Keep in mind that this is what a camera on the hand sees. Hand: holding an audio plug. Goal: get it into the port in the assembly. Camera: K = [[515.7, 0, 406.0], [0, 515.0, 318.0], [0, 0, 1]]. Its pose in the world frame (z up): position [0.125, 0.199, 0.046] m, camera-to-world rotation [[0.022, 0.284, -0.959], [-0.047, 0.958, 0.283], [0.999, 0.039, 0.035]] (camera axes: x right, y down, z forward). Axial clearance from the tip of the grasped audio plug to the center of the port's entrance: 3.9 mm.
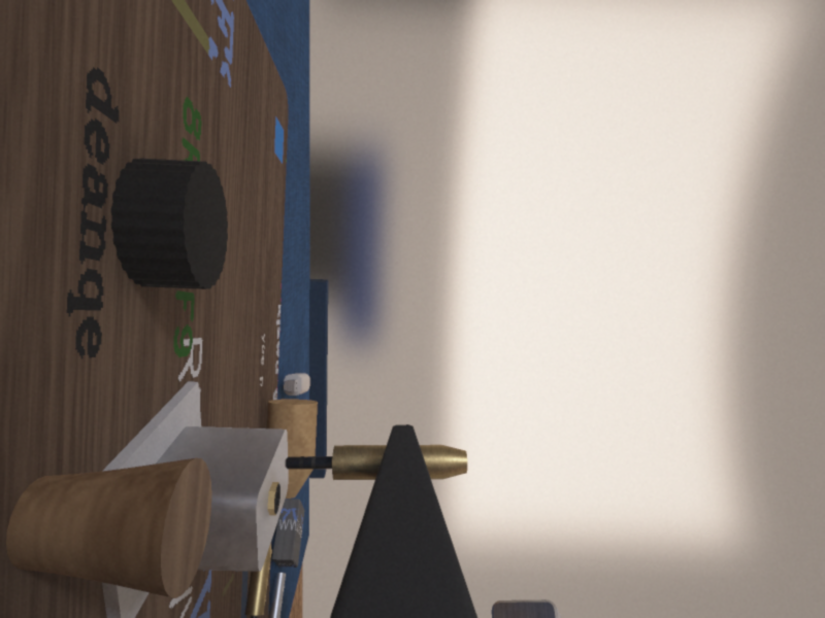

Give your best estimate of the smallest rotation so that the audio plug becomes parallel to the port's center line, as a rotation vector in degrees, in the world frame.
[-3, -1, 0]
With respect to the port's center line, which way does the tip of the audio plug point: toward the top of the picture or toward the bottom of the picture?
down
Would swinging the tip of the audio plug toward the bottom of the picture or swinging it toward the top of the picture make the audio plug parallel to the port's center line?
up
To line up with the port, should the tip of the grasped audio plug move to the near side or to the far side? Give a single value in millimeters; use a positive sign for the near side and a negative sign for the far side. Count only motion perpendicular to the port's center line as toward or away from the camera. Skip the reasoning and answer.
-12.9
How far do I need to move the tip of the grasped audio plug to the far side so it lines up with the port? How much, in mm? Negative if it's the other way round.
12.9
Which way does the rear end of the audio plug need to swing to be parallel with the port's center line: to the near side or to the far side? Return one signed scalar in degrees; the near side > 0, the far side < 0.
-2.2
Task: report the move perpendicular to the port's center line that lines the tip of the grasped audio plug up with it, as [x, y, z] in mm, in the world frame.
[-4.9, 15.7, 0.0]
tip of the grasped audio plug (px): (285, 462)
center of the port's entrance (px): (277, 498)
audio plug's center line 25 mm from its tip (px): (372, 462)
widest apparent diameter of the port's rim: 13 px
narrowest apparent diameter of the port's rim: 2 px
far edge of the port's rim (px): (278, 498)
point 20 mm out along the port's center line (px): (342, 500)
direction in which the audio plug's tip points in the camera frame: [-1.00, 0.00, -0.01]
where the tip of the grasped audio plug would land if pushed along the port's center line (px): (272, 462)
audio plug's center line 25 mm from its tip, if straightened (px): (372, 465)
